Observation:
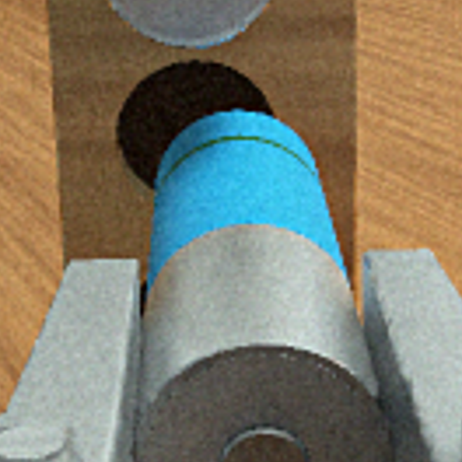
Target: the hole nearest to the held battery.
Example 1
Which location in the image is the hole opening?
(196, 139)

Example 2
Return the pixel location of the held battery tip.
(237, 188)

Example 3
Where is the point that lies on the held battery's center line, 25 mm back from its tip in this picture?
(244, 258)

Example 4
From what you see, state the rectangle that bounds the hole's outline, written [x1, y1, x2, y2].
[115, 60, 277, 215]

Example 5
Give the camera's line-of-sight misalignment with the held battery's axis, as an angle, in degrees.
18

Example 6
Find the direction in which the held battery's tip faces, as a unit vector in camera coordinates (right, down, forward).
[-0.04, -0.30, 0.95]

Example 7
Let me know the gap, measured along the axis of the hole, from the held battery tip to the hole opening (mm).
9.0

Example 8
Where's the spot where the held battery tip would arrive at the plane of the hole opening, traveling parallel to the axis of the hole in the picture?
(235, 167)

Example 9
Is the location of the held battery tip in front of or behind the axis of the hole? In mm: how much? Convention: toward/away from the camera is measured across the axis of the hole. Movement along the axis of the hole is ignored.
4.2 mm behind

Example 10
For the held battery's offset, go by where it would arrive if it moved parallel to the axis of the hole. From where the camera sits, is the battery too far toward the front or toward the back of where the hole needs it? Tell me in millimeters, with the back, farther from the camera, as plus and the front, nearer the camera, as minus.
+4.2 mm

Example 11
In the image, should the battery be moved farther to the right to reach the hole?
No

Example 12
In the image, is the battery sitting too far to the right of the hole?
Yes

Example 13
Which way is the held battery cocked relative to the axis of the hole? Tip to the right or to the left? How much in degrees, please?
0°

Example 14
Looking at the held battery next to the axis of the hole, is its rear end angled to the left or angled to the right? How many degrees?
0°
